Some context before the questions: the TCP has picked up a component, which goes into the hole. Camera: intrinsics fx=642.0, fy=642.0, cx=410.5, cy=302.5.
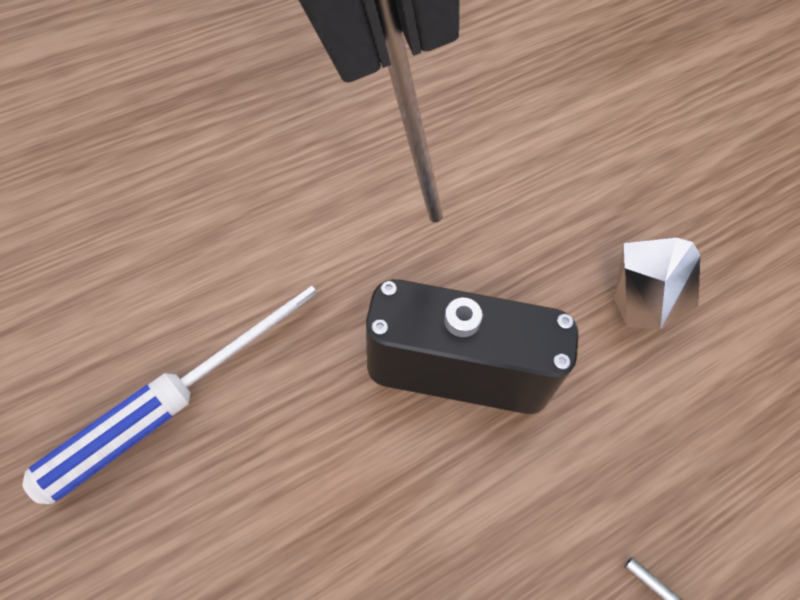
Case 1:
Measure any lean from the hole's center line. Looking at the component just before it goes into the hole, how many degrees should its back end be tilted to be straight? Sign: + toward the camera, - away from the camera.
-11.1°
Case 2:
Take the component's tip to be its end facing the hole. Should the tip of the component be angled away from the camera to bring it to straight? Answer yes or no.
no
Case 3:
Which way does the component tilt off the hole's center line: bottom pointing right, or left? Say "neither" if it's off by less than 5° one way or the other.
right
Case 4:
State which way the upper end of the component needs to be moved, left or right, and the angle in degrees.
Right, 9.2 degrees
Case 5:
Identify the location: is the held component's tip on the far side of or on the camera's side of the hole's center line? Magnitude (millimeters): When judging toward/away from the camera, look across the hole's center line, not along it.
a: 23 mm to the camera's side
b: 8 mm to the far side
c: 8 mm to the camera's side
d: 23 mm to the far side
d
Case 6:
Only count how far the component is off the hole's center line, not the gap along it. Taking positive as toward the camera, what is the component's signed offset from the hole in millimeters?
-23 mm
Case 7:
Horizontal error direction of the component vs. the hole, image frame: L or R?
L
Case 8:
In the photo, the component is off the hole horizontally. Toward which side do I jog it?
The right side
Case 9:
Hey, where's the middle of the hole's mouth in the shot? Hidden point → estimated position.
[464, 313]
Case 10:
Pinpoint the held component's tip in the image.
[435, 216]
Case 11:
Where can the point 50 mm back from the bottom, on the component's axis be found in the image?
[414, 128]
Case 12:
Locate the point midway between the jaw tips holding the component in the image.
[390, 33]
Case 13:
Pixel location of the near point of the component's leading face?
[434, 222]
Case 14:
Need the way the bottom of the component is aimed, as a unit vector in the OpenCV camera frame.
[0.15, 0.32, 0.94]
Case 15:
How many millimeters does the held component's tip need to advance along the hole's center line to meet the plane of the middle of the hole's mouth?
21 mm
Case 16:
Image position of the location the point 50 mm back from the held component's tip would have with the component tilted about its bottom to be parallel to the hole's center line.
[451, 103]
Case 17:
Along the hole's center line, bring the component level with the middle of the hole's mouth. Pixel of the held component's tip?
[431, 249]
